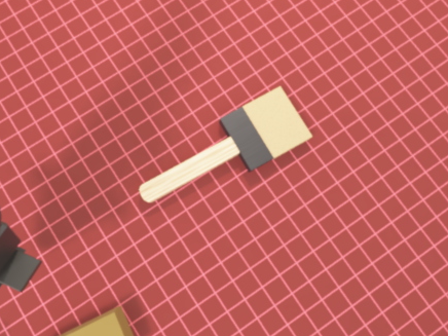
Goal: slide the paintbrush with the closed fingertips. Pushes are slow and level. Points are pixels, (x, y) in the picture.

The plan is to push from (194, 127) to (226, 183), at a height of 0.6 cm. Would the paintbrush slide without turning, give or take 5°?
No
